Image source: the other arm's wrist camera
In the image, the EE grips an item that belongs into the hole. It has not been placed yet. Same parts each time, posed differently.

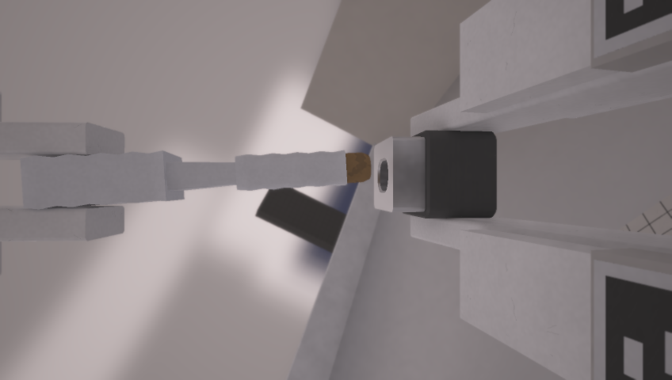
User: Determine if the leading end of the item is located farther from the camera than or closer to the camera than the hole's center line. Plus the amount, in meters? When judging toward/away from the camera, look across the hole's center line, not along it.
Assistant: Farther, 0.0002 m
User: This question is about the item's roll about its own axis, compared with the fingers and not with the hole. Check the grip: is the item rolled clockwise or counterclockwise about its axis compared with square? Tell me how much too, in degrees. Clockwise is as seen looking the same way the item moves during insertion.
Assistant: 0°
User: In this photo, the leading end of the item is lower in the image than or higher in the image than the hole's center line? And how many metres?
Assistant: Higher, 0.0020 m
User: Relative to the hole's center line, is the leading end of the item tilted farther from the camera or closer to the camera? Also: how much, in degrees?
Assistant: Farther, 4°
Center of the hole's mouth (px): x=382, y=175

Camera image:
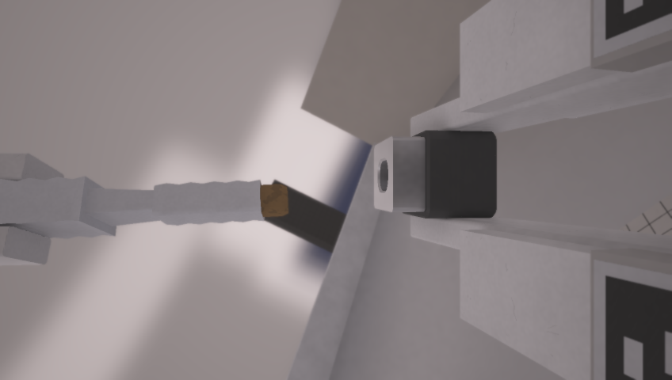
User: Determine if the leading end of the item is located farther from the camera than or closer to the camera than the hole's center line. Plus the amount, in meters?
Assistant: Farther, 0.0055 m
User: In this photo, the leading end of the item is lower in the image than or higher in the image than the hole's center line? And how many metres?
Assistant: Lower, 0.0062 m
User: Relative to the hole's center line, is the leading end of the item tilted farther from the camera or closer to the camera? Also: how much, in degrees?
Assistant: 0°
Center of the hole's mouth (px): x=382, y=175

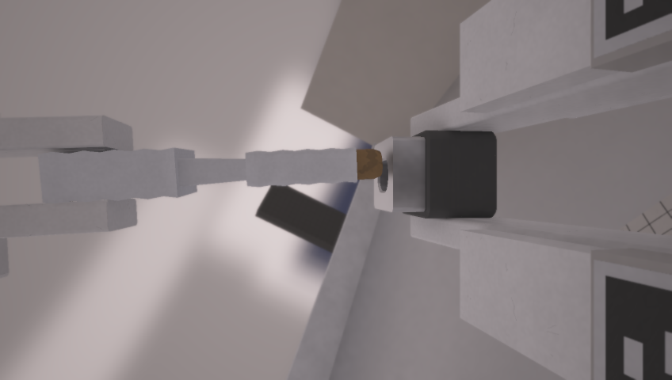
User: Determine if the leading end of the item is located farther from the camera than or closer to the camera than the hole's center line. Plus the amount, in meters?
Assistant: Closer, 0.0014 m
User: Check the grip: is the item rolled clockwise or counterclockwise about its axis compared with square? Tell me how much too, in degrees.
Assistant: Clockwise, 4°
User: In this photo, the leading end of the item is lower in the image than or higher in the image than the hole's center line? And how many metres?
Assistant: Higher, 0.0030 m
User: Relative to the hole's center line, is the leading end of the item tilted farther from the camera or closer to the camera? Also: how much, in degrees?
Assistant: Farther, 1°
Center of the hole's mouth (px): x=382, y=175

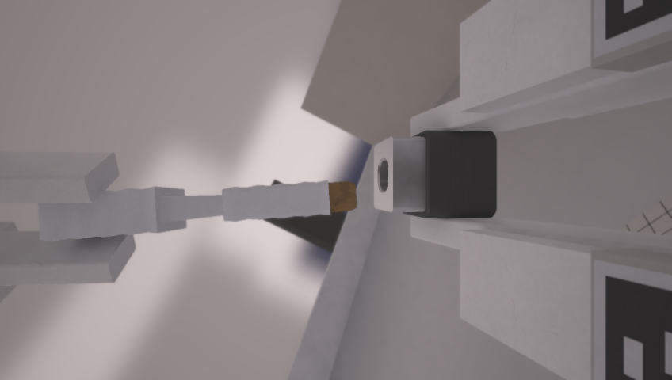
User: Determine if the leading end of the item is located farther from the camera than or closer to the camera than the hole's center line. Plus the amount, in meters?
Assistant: Closer, 0.0001 m
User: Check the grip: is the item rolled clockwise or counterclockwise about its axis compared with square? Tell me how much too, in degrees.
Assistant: Counterclockwise, 29°
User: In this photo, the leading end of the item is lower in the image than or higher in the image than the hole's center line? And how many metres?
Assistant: Lower, 0.0050 m
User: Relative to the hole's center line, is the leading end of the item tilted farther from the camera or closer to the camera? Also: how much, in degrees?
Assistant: Closer, 5°
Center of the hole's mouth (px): x=382, y=175

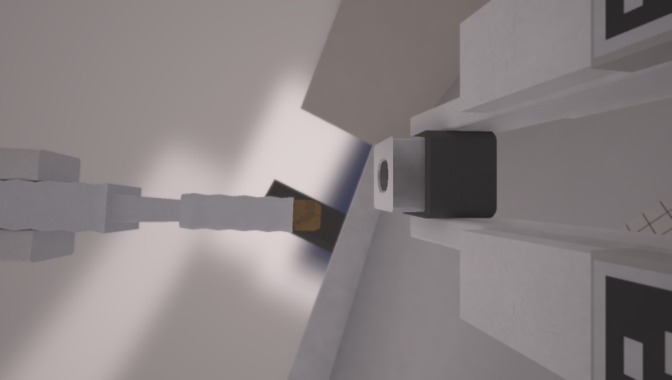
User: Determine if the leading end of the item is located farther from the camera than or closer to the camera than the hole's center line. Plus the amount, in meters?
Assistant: Closer, 0.0005 m
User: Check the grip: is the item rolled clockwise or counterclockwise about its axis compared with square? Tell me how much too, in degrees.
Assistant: 0°
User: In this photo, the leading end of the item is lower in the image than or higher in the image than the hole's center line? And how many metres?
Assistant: Lower, 0.0099 m
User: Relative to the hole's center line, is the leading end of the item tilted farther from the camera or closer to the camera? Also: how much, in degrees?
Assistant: 0°
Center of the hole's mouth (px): x=382, y=175
